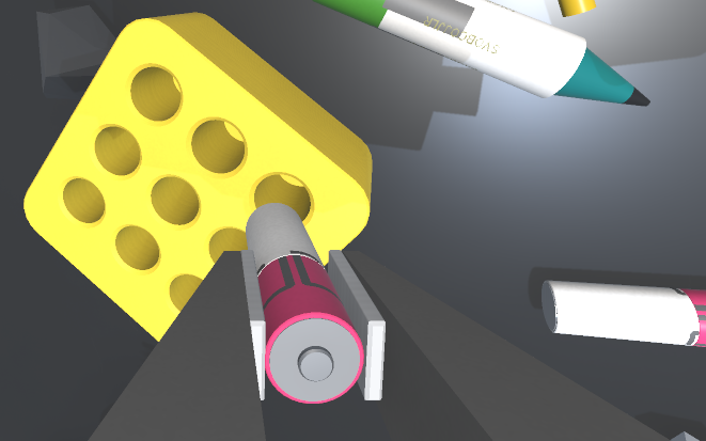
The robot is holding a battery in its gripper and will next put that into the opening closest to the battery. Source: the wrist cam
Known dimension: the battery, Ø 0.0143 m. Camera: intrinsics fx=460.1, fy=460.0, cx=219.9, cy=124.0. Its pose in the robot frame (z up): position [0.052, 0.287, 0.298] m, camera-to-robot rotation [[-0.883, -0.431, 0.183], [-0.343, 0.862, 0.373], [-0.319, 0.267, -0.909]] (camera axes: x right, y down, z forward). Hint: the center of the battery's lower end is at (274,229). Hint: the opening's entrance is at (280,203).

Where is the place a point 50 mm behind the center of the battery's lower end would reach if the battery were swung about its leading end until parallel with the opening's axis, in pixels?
(203,387)
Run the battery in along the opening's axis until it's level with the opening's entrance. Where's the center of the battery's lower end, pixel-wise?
(280,214)
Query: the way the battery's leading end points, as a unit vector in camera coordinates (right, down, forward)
[0.00, -0.14, 0.99]
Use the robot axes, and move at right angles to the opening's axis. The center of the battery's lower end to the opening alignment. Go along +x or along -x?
+x
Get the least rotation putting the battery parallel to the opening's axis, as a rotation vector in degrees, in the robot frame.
[-14, 14, 0]
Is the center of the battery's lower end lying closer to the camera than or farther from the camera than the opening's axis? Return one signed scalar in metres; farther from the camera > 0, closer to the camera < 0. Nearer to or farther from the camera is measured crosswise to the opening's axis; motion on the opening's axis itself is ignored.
0.003
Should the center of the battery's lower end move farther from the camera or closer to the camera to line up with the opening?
Closer
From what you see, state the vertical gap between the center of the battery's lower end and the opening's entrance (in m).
0.008 m
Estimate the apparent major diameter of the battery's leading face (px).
57 px
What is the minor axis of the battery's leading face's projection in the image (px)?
54 px
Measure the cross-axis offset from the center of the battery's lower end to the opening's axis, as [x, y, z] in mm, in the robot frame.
[1.3, -3.2, 0.0]
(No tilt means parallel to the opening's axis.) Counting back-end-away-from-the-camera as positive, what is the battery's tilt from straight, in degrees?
-14 degrees
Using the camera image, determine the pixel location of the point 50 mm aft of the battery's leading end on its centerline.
(314,360)
